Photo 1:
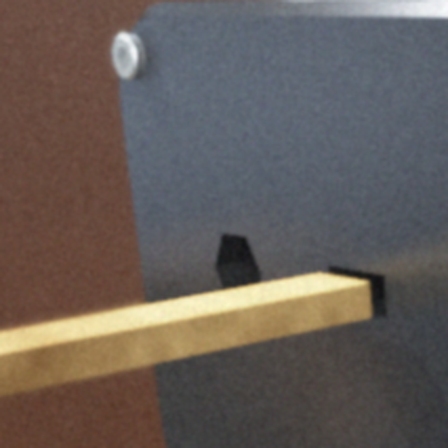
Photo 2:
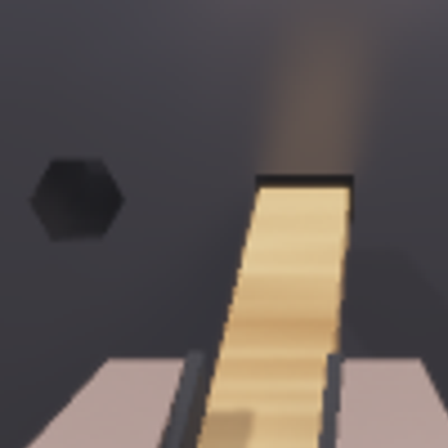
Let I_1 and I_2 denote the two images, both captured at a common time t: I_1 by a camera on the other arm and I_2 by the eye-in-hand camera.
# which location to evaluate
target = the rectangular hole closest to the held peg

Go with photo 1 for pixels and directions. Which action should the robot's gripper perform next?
It's lined up and straight, so push it straight in.
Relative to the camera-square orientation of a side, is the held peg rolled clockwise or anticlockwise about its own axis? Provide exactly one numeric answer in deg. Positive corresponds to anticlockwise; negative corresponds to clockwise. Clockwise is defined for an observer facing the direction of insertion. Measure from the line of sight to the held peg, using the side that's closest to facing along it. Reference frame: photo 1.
-13.0
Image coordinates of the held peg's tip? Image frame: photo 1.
x=345, y=295
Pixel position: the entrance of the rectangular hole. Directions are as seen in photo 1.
x=357, y=292
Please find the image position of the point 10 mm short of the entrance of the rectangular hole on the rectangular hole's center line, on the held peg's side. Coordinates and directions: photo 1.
x=273, y=309
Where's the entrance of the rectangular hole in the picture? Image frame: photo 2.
x=304, y=200
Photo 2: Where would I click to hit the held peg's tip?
x=304, y=205
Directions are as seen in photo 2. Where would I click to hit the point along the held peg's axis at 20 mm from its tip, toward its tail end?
x=291, y=284
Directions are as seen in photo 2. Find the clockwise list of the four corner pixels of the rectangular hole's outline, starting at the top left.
x=255, y=175, x=354, y=175, x=354, y=225, x=255, y=225
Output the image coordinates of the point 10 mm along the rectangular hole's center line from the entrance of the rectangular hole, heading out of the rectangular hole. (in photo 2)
x=299, y=236
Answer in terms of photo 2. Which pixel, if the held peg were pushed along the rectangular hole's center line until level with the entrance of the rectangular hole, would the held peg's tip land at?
x=305, y=200
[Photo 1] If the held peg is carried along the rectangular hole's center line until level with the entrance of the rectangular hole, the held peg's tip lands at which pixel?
x=357, y=292
